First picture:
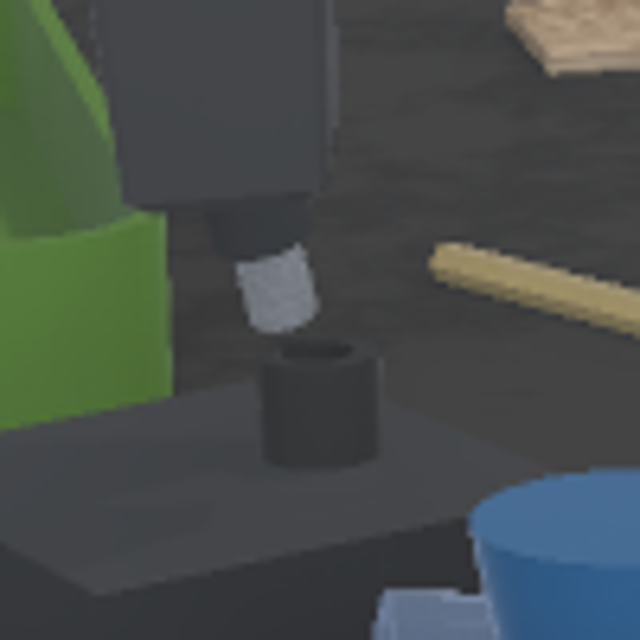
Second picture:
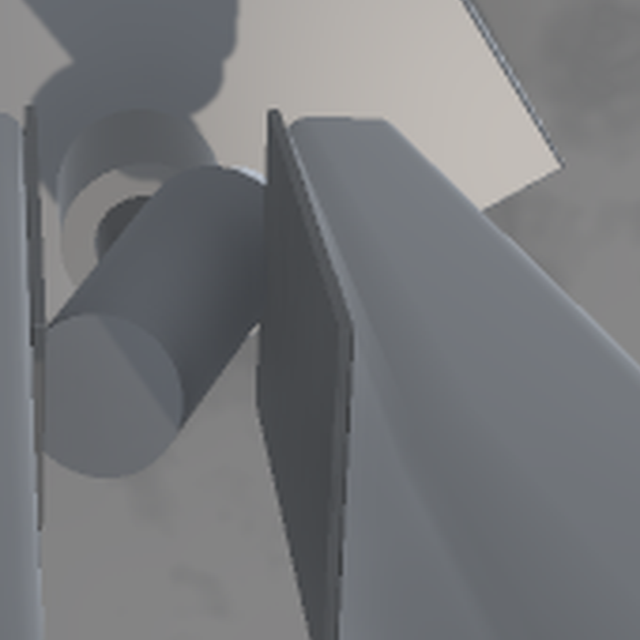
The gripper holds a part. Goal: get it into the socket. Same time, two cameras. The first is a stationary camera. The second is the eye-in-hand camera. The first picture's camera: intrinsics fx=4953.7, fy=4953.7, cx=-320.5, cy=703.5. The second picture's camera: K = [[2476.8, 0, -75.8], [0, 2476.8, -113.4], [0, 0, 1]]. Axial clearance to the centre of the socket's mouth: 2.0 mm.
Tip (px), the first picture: (284, 315)
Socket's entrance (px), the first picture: (317, 352)
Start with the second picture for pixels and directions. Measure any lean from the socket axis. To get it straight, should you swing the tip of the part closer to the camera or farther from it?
closer
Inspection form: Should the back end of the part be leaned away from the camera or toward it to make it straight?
The back end should be leaned 13° away from the camera.
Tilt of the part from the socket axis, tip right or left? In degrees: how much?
12 degrees right
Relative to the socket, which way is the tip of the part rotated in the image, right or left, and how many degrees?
Right, 12 degrees
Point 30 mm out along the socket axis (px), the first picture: (305, 23)
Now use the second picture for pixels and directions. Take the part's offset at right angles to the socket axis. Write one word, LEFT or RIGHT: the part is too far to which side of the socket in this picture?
RIGHT
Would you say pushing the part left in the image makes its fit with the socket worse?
No
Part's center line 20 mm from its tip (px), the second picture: (180, 289)
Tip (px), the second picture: (238, 214)
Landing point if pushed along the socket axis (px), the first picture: (285, 336)
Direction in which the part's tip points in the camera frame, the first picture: [0.29, 0.81, 0.51]
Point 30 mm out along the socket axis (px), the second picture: (173, 480)
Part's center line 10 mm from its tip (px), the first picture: (258, 220)
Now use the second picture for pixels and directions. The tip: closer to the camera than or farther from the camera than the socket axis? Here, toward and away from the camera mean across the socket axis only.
Closer
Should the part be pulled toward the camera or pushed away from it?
pushed
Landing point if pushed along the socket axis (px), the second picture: (235, 201)
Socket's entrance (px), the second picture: (146, 243)
